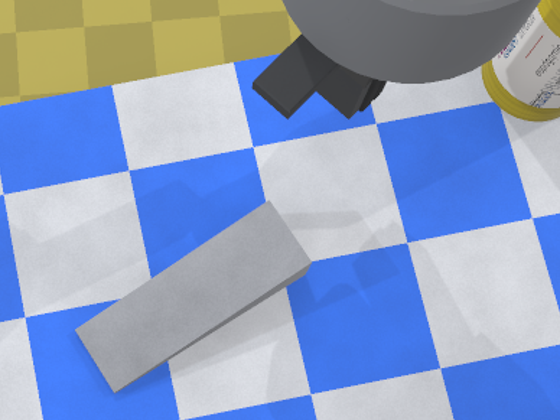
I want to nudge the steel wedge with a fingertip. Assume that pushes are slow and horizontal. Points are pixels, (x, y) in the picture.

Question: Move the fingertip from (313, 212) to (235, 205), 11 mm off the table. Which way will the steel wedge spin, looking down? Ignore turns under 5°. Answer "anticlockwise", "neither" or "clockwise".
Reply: anticlockwise
